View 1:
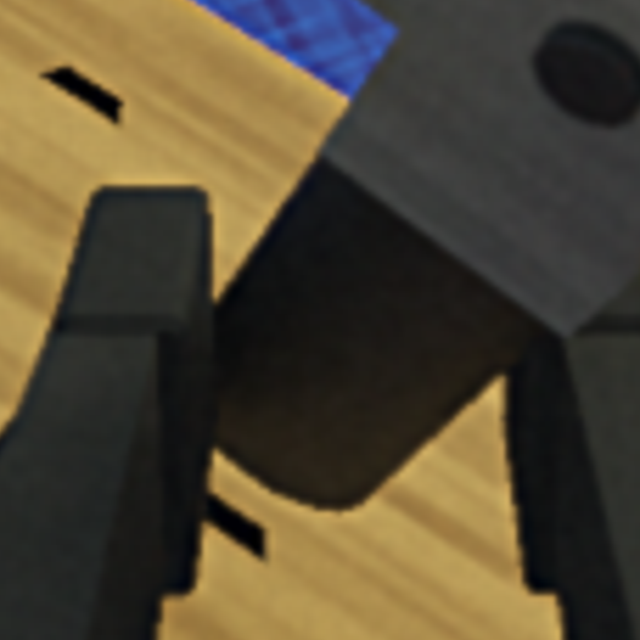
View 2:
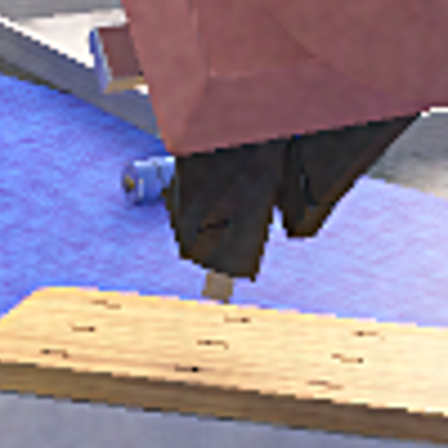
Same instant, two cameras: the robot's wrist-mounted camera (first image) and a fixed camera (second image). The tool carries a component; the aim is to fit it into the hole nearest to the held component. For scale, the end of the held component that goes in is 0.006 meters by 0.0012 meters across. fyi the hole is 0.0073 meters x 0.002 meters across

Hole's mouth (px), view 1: (227, 519)
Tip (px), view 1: (243, 461)
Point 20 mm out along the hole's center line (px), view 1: (262, 373)
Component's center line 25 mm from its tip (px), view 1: (374, 310)
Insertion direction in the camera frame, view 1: [-0.14, 0.57, 0.81]
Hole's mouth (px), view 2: (212, 343)
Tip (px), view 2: (215, 300)
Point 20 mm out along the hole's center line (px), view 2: (217, 245)
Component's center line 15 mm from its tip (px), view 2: (234, 229)
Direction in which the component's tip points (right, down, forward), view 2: [-0.22, 0.94, 0.27]
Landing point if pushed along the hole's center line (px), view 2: (213, 343)
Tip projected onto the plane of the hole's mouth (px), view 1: (228, 521)
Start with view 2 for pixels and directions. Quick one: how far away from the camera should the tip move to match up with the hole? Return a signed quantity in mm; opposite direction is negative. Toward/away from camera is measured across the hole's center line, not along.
0.1
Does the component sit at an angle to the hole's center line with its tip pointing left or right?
Left
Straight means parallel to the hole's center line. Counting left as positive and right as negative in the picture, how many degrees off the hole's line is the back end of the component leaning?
-11°
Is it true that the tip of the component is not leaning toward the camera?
Yes
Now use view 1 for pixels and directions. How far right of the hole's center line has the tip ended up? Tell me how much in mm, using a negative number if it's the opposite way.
0.1
